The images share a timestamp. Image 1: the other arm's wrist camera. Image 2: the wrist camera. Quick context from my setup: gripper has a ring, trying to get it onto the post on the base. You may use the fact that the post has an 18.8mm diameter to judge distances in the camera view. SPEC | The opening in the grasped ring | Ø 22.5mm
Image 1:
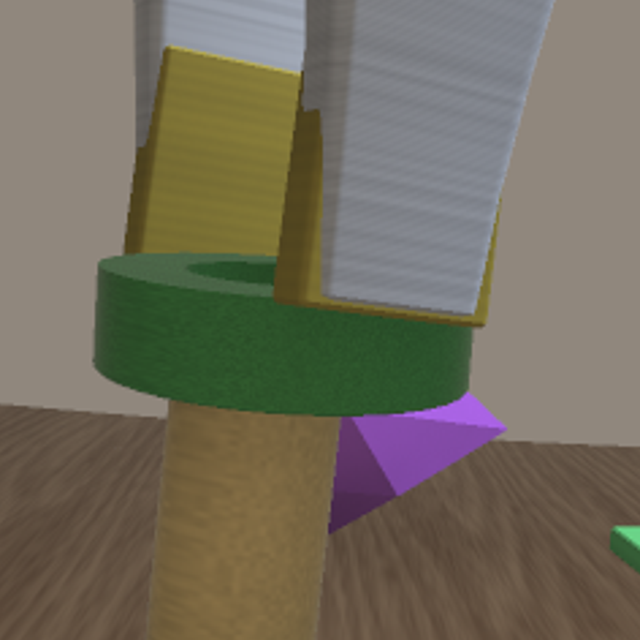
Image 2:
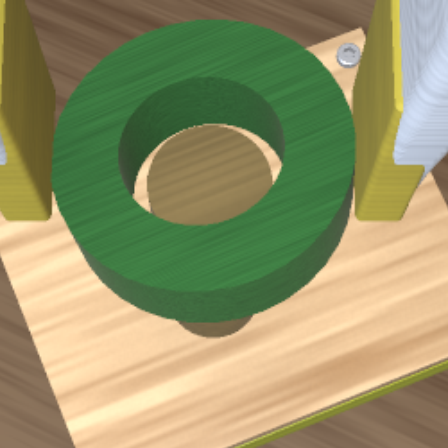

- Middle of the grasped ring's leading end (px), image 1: [280, 374]
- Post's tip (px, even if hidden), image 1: [255, 399]
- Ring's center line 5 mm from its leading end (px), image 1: [283, 328]
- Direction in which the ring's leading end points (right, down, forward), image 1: [-0.08, 0.99, 0.09]
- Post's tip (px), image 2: [209, 183]
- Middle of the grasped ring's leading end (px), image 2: [209, 191]
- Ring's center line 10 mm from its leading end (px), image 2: [201, 153]
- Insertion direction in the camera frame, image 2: [0.00, 0.17, 0.99]
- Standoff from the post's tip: 3 mm
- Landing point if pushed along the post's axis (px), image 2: [210, 200]
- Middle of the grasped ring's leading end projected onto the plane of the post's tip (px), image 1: [277, 401]

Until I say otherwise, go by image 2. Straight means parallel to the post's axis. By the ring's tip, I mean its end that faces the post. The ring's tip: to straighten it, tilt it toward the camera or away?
Away, by 6.0°.

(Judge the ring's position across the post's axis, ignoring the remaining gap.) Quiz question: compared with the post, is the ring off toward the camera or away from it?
Toward it

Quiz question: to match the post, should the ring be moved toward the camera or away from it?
Away from it

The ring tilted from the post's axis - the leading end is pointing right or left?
Right

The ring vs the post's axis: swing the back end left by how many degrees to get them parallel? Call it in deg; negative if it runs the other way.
-5.5

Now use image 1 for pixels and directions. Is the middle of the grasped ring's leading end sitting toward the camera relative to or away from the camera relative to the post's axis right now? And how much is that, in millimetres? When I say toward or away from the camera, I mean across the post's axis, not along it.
Away, 1 mm
